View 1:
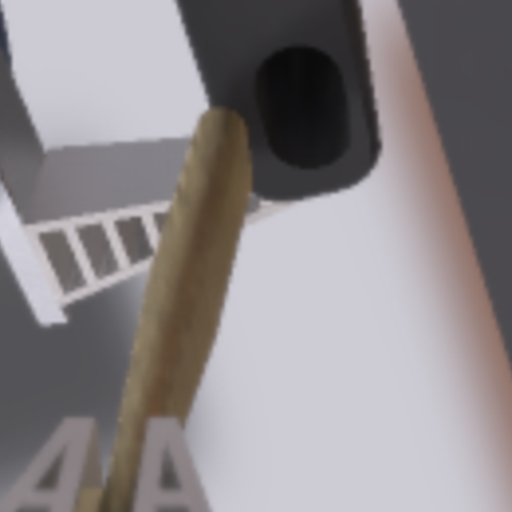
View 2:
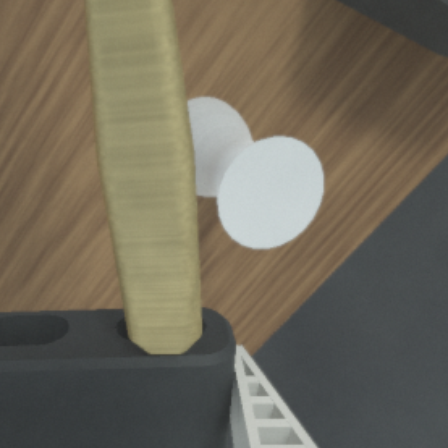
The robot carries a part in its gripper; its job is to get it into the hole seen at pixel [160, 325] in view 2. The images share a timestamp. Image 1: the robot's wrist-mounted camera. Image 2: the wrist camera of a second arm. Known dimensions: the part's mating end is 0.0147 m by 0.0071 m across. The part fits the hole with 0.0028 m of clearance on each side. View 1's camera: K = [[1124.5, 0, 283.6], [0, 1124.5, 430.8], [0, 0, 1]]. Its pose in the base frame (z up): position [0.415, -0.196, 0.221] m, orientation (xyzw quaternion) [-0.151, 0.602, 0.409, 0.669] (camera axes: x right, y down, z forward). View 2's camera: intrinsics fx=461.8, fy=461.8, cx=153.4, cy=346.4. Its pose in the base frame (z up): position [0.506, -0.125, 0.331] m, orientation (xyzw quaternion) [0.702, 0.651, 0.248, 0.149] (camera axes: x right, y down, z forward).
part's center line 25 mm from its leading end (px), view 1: x=201, y=240
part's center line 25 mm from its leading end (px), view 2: x=154, y=236
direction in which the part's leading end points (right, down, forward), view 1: [0.11, -0.70, 0.71]
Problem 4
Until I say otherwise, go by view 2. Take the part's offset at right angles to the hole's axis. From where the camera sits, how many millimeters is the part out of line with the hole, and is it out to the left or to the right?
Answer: 1.2 mm, to the right
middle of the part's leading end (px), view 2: x=166, y=347
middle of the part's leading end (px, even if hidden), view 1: x=229, y=140
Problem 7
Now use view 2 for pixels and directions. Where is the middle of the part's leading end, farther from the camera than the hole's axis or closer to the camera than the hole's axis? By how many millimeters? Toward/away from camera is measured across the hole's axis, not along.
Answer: 11.4 mm closer
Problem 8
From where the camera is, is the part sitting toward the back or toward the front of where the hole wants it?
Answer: front
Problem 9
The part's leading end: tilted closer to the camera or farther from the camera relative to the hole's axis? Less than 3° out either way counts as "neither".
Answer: farther
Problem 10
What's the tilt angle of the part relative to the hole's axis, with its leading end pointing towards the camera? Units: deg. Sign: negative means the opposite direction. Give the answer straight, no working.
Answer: -7
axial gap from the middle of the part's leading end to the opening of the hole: 2.0 mm
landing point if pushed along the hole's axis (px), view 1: x=229, y=132
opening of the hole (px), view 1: x=304, y=110
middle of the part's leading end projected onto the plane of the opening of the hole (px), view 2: x=166, y=355
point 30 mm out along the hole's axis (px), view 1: x=313, y=240
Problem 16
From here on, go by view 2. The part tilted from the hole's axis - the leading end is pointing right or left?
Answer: right
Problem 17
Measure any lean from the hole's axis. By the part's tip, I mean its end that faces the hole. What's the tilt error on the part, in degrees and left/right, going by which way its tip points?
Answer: 4° right
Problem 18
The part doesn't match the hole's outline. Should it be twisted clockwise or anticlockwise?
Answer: anticlockwise
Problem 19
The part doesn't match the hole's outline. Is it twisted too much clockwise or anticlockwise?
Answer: clockwise
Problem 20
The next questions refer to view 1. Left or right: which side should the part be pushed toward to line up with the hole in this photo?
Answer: right
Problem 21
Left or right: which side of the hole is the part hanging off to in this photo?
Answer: left
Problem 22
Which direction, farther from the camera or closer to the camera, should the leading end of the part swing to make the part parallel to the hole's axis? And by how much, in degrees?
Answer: 3° closer
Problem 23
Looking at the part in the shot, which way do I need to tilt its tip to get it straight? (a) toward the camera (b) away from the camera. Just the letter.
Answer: a
